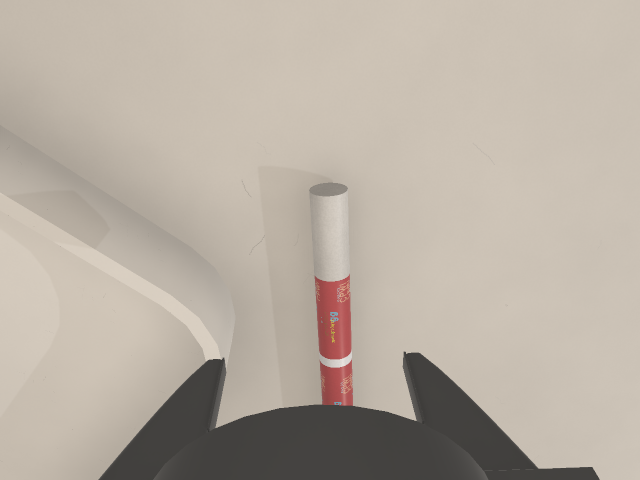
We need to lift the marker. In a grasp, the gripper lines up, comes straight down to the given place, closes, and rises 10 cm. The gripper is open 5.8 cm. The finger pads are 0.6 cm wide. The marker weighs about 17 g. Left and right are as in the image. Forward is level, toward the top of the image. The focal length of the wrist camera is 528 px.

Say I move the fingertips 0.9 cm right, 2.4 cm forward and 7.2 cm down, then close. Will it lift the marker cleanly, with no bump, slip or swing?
Yes.

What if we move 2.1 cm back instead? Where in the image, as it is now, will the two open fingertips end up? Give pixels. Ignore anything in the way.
[230, 412] and [398, 406]

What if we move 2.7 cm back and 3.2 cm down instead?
[241, 366] and [384, 362]
